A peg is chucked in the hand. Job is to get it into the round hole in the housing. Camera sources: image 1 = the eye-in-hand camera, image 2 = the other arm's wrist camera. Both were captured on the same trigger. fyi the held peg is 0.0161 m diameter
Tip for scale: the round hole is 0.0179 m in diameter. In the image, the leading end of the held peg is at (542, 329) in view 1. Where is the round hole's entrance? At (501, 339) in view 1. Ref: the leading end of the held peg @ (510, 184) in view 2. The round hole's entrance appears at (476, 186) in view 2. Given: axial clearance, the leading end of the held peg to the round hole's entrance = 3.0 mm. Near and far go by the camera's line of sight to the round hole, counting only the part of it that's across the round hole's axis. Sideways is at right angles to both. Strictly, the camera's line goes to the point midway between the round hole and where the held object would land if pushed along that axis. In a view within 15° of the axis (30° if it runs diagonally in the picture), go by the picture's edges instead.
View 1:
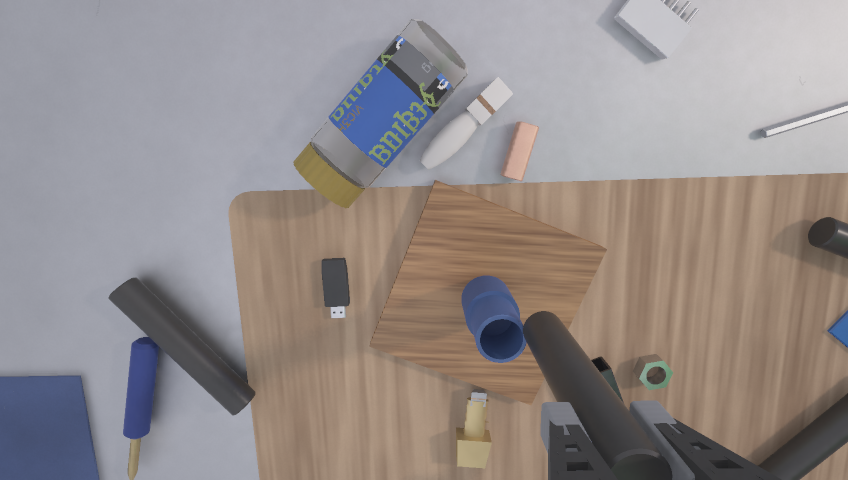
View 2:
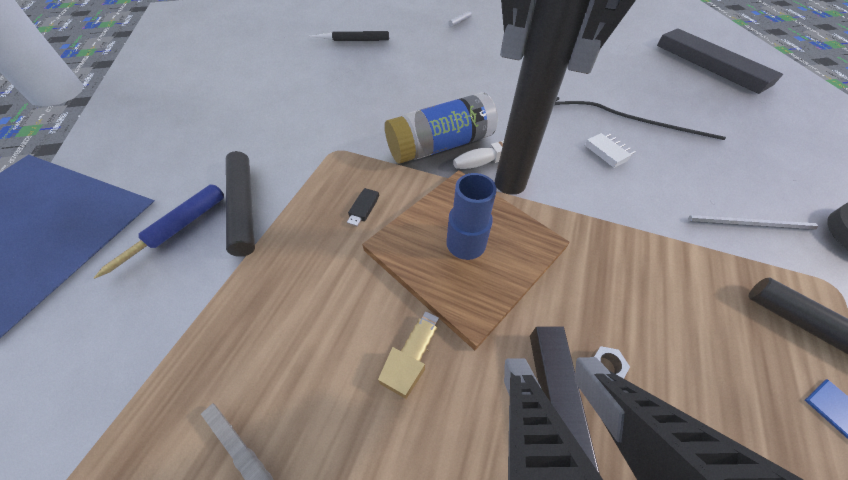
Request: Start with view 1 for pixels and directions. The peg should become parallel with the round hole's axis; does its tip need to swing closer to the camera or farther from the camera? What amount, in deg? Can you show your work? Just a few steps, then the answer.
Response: Tip at (542, 329)
50 mm back along its center line: (582, 393)
If it were straight, that would be at (582, 393)
The difference has a component of 0.0 px closer to the camera
At about 2.96 px/mm, that's 0.0 / 2.96 = 0.0 mm
Its tail end leans asin(0.0 / 50) = 0° that way
=> 0°
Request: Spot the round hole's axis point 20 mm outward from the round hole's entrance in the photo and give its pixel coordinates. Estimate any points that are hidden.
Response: (510, 361)
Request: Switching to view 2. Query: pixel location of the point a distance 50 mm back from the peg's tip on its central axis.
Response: (535, 94)
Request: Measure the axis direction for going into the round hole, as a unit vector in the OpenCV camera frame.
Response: [0.00, 0.58, 0.82]
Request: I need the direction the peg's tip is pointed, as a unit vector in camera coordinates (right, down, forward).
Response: [0.00, 0.58, 0.82]
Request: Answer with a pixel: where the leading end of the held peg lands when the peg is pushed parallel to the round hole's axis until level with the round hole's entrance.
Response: (508, 188)
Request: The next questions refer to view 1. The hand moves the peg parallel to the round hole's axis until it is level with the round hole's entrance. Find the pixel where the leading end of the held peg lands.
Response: (540, 326)
